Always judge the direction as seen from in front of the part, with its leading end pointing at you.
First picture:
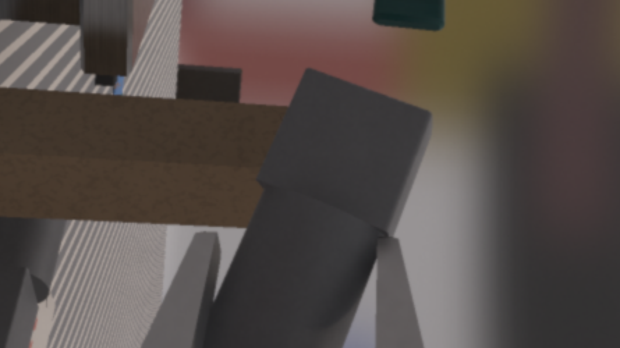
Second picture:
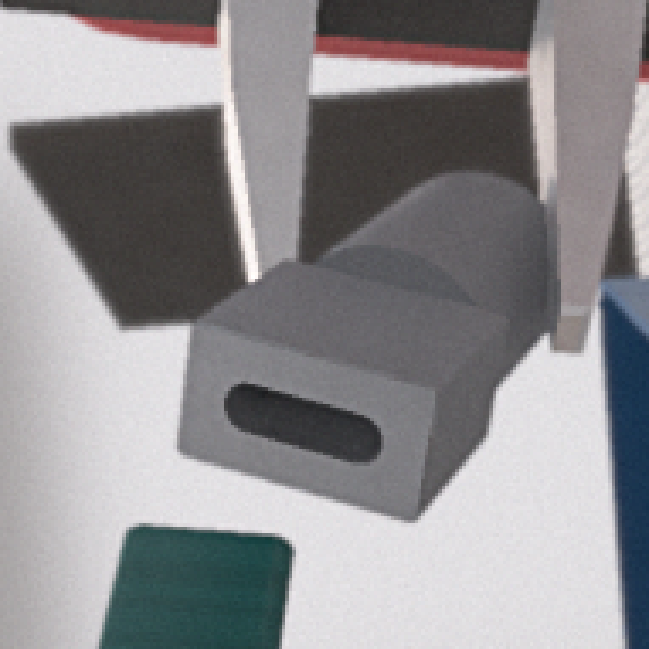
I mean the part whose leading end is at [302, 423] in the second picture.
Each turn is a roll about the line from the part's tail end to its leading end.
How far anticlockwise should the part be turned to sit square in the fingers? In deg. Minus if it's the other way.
3

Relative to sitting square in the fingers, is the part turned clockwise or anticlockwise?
Clockwise

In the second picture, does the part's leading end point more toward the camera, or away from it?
Toward
